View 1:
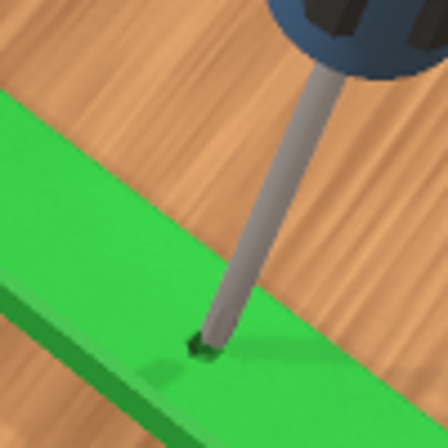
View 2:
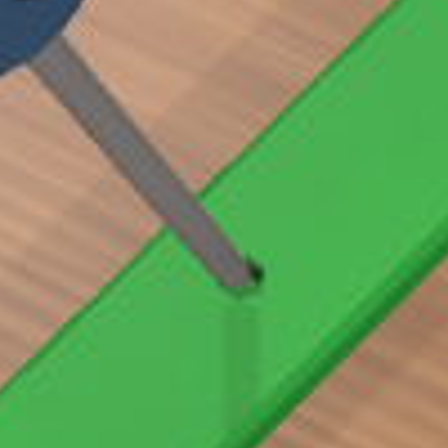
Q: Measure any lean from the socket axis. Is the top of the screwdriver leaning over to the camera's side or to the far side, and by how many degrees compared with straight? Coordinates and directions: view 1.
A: To the camera's side, 11 degrees.
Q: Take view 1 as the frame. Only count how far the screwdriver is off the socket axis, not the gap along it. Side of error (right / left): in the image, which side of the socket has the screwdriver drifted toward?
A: Right
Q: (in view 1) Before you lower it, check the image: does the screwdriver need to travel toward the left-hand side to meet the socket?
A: Yes
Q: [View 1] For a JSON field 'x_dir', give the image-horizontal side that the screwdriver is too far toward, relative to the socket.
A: right
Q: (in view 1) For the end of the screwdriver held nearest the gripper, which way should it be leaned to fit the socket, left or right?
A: left
